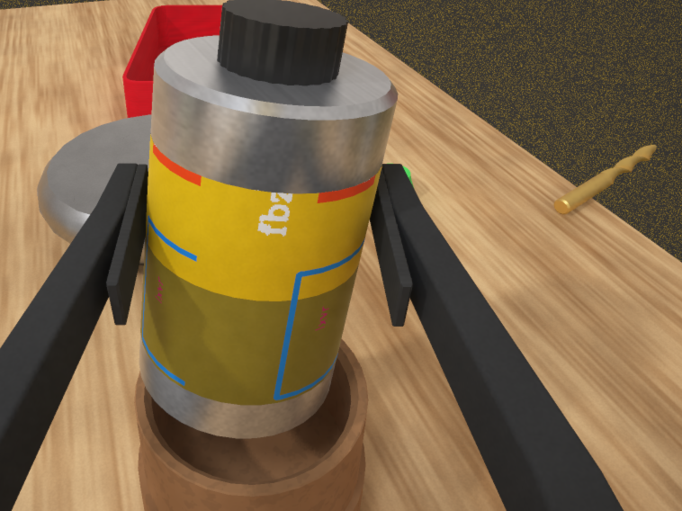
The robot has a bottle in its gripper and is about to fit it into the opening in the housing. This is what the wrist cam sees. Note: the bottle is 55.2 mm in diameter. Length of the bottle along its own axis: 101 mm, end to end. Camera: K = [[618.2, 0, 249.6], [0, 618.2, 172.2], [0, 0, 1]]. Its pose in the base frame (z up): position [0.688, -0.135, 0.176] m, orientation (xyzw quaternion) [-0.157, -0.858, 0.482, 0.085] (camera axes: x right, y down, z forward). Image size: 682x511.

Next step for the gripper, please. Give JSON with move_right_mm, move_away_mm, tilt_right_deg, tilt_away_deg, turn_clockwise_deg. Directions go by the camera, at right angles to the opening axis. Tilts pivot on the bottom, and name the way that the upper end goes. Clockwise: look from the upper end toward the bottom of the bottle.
{"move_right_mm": 4.5, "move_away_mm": -0.1, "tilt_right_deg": -7, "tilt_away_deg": -5, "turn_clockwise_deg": 0}
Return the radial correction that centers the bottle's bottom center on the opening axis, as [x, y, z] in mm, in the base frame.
[-4.2, 1.6, 0.0]
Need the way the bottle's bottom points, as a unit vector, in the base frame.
[0.15, 0.04, -0.99]
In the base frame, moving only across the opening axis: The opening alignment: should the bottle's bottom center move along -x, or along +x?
-x
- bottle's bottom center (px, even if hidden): (235, 364)
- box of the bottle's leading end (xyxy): [146, 307, 322, 436]
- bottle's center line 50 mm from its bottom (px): (256, 215)
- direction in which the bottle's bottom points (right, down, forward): [-0.12, 0.89, 0.44]
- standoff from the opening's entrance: 8.4 mm
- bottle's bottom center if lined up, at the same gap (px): (251, 364)
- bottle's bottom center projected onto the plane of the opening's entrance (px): (235, 383)
